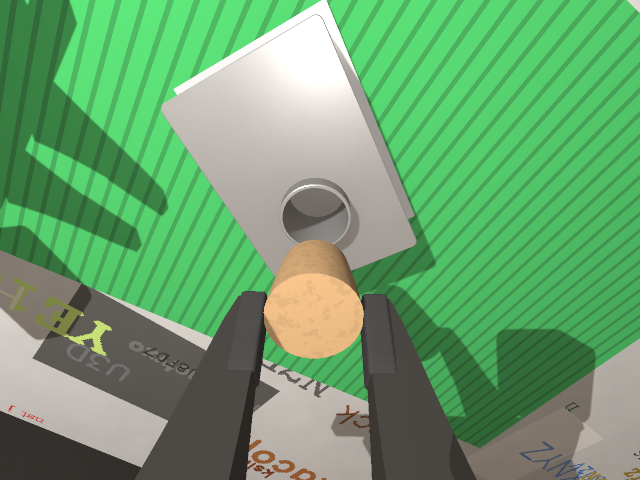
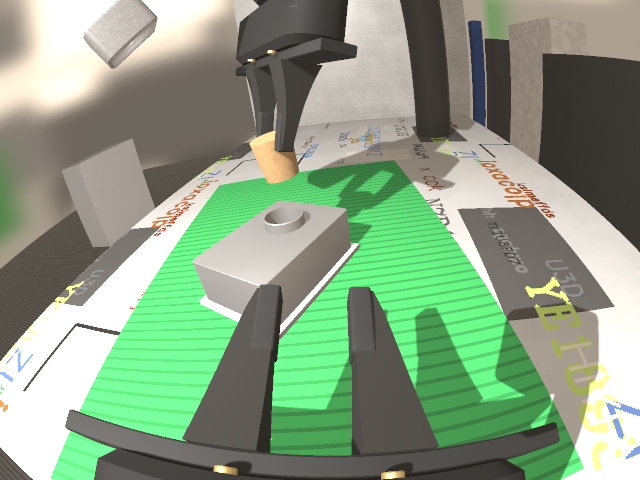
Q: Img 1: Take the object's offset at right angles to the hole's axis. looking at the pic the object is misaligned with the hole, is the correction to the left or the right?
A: to the left
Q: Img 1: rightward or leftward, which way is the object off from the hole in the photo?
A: rightward
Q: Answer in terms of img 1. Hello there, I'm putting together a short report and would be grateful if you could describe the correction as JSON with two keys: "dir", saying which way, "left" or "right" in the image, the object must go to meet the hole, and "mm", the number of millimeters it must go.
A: {"dir": "left", "mm": 0.7}
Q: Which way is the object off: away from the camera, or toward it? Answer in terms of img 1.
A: away
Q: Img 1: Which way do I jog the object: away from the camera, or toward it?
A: toward
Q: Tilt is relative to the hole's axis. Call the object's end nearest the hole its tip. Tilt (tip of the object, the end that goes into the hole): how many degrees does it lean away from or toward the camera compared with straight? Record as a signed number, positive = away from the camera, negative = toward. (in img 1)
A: 8.2°
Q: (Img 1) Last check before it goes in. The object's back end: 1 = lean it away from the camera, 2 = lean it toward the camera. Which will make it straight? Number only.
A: 1
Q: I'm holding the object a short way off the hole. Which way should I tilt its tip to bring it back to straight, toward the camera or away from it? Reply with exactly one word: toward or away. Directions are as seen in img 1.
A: toward
